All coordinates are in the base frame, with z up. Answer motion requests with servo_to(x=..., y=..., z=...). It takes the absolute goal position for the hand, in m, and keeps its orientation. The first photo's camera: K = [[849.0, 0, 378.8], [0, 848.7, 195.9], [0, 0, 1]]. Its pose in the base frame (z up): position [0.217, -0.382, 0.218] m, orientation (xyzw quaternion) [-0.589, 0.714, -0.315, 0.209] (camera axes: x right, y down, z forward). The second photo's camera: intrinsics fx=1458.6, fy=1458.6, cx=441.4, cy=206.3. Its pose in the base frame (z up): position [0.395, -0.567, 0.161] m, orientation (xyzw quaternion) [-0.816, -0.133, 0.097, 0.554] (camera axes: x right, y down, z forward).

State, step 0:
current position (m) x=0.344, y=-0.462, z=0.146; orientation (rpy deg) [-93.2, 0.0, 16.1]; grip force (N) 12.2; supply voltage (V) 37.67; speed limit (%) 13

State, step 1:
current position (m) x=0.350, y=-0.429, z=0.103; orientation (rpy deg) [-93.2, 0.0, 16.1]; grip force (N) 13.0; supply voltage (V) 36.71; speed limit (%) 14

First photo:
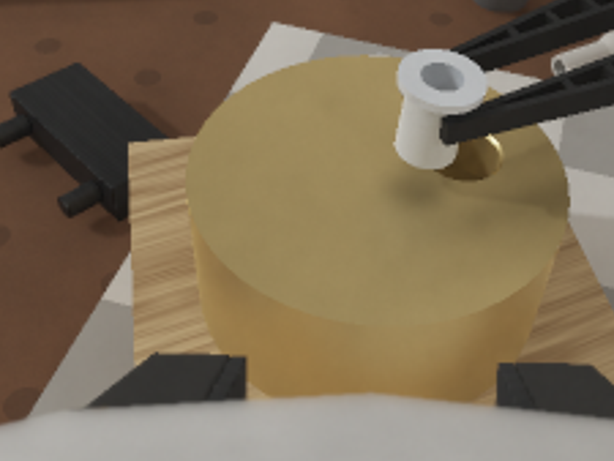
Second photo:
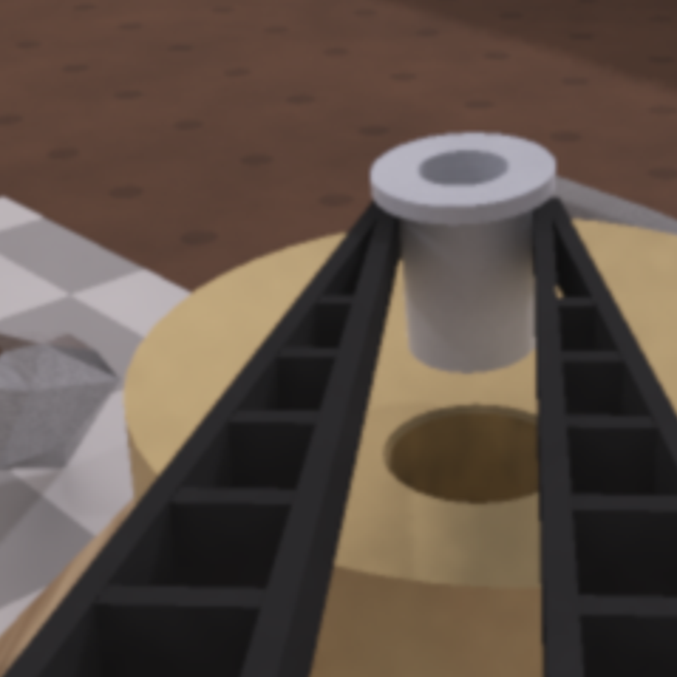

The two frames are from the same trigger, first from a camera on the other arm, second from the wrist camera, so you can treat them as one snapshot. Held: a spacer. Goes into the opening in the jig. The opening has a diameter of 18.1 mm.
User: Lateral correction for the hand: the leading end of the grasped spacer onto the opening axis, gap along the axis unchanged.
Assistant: servo_to(x=0.354, y=-0.440, z=0.103)

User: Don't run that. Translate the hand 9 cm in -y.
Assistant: servo_to(x=0.350, y=-0.519, z=0.103)

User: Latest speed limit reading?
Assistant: 14%
